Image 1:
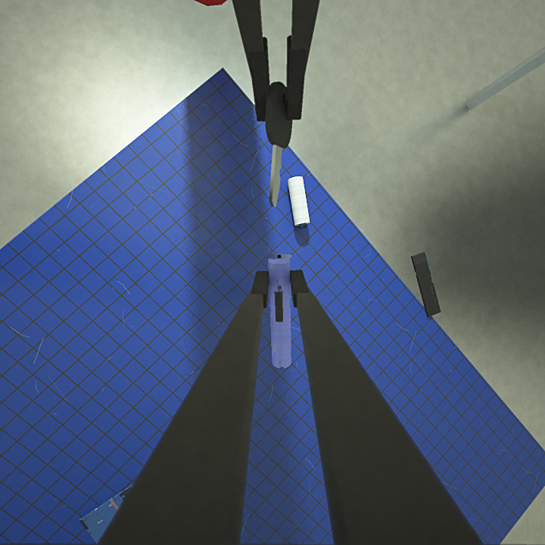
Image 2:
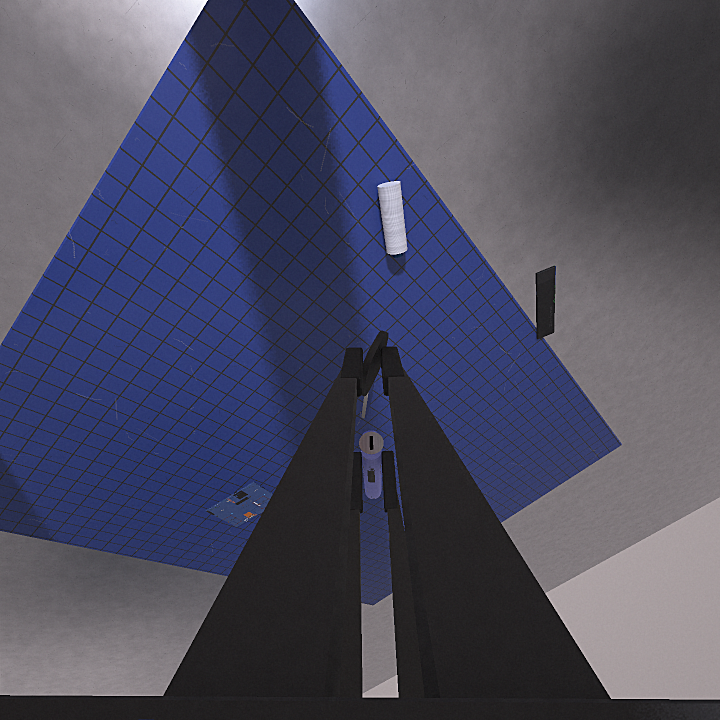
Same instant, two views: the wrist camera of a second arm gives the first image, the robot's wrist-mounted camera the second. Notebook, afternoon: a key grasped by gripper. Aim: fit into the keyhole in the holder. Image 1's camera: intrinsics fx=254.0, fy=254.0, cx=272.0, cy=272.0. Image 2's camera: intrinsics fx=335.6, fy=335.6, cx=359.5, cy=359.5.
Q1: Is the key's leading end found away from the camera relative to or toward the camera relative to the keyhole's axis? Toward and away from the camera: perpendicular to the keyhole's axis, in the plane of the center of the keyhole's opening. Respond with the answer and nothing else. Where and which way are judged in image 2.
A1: Away
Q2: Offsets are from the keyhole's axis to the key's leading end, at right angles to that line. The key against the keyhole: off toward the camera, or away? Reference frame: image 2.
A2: away
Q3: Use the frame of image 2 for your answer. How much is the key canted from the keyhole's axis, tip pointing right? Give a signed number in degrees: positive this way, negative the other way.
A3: -6
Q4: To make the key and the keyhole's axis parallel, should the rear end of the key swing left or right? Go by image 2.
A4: Left
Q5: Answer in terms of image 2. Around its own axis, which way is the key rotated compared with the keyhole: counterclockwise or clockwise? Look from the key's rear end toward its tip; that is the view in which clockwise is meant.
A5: Clockwise
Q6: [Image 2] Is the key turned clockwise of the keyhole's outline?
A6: Yes.
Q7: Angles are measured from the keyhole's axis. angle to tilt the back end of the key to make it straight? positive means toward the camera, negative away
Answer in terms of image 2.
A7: -2°
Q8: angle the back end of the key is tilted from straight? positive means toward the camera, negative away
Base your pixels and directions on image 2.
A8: +2°
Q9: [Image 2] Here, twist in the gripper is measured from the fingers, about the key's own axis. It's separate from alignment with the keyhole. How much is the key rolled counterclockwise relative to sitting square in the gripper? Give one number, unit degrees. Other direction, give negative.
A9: -23
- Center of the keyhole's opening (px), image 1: (279, 256)
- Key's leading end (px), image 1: (273, 206)
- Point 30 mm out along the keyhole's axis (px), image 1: (277, 203)
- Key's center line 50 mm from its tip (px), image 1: (281, 103)
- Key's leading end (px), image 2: (365, 414)
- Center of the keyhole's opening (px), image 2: (371, 442)
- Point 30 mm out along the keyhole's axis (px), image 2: (370, 416)
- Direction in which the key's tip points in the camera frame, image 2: [-0.06, 0.64, 0.77]
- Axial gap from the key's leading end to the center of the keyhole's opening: 28 mm
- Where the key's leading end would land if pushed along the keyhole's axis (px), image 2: (367, 439)
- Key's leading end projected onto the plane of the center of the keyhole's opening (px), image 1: (275, 255)
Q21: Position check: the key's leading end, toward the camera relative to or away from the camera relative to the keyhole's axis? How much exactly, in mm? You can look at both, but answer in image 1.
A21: Away, 2 mm
